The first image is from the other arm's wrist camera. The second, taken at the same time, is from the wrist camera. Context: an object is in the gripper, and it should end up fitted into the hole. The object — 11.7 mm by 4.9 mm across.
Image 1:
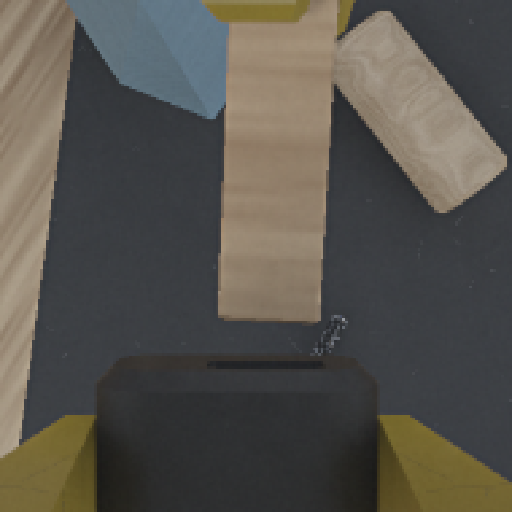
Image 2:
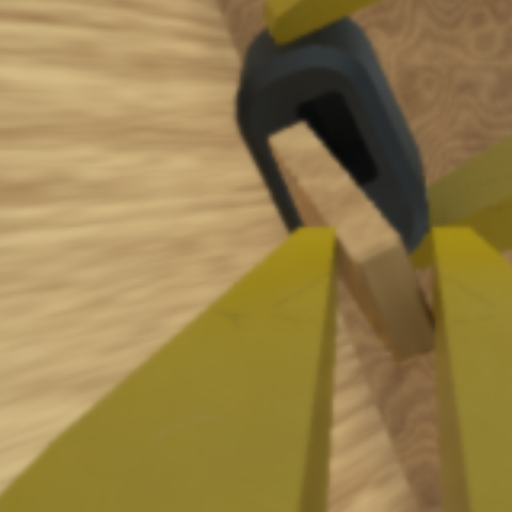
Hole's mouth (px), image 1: (266, 364)
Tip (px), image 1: (268, 316)
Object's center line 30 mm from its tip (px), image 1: (280, 63)
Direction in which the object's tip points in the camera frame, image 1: [-0.04, 0.97, 0.24]
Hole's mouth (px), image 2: (337, 142)
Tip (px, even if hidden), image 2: (302, 170)
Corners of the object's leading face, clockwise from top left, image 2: (271, 139), (300, 125), (332, 201), (304, 215)
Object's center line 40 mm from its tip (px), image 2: (393, 294)
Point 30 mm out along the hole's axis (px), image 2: (335, 264)
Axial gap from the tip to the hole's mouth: 5.0 mm
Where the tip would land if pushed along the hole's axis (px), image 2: (303, 153)
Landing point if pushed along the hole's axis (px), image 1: (268, 359)
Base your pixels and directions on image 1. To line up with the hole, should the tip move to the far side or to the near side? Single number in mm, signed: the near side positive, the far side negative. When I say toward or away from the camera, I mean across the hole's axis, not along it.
4.4
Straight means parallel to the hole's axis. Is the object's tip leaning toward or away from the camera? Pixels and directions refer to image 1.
It's leaning away from the camera.
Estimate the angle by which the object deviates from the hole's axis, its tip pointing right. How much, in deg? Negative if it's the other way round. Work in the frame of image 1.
-3
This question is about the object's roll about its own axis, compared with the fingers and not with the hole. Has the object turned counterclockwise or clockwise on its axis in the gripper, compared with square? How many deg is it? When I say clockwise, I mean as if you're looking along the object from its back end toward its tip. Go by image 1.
Counterclockwise, 22 deg
